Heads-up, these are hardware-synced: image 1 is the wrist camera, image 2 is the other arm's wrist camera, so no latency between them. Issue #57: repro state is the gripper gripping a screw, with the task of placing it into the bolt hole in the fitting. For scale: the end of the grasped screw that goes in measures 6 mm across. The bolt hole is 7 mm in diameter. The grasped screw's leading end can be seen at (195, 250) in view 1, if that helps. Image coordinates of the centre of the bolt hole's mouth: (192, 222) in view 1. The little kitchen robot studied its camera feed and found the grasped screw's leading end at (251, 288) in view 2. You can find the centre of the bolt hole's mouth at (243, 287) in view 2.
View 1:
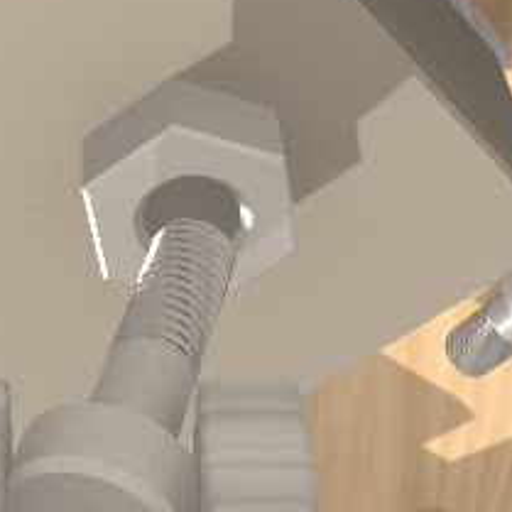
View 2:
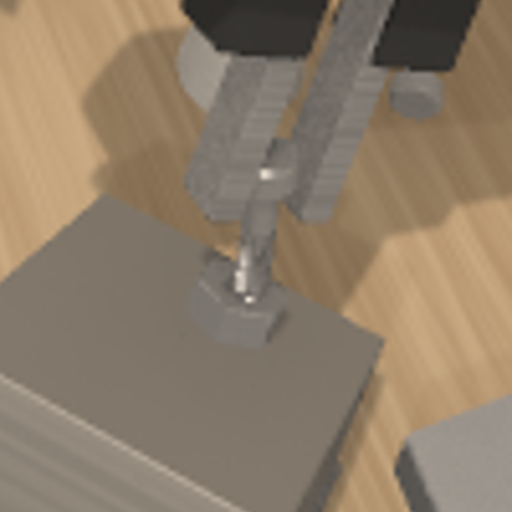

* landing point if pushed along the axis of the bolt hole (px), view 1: (194, 242)
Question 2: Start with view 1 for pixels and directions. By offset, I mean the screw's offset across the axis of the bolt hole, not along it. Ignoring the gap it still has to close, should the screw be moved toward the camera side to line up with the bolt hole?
Yes
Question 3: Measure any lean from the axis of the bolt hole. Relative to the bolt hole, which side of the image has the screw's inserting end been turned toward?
Right
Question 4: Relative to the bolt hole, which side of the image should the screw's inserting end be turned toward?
Left
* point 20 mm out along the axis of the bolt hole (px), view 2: (285, 180)
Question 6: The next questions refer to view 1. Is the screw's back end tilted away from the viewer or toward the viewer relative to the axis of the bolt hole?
toward
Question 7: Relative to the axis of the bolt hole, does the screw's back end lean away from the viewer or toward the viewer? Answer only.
toward
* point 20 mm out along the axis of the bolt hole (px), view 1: (209, 441)
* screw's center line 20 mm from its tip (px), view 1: (117, 462)
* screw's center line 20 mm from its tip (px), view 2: (263, 184)
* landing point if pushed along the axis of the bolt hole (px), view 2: (249, 293)
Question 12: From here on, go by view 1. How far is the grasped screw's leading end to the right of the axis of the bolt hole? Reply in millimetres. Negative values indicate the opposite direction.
0.0
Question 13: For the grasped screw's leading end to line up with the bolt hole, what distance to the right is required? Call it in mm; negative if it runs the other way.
0.0
